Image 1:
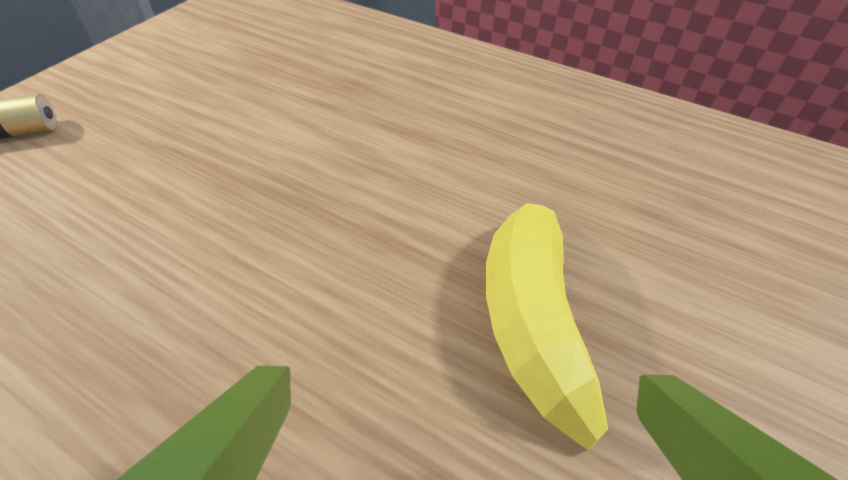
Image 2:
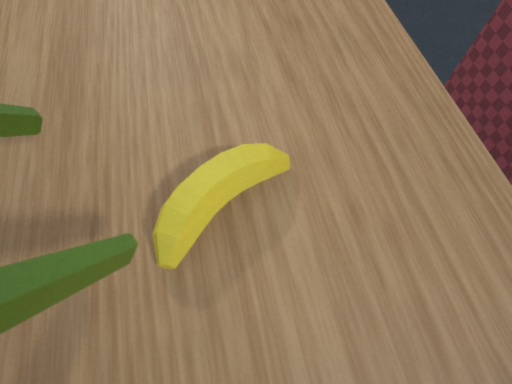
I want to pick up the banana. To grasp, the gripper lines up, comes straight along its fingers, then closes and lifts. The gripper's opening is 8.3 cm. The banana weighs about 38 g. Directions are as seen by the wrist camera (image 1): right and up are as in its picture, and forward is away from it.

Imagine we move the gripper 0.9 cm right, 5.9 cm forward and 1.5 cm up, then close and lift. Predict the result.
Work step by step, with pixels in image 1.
Open fingertips: (361, 293) and (592, 299)
Their height above the table: 1.2 cm
Way in: clear.
The fingers overlap it by 2.5 cm from their tips.
Width at the pads: 2.9 cm
Once gripped, the pads press on it about 5° from head-on.
Weight: about 38 g
Center of mass: (535, 298)
The pads can hold that.
Answer: It's held firmly, and lifts cleanly.

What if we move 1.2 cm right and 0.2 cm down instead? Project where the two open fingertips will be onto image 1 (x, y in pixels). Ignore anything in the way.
(339, 391) and (686, 399)

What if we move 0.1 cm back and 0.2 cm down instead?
(289, 394) and (640, 402)

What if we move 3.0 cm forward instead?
(317, 355) and (594, 362)

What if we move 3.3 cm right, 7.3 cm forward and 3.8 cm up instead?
(426, 232) and (640, 237)

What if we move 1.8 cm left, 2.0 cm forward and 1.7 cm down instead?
(247, 423) and (543, 430)

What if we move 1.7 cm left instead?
(219, 385) and (567, 393)
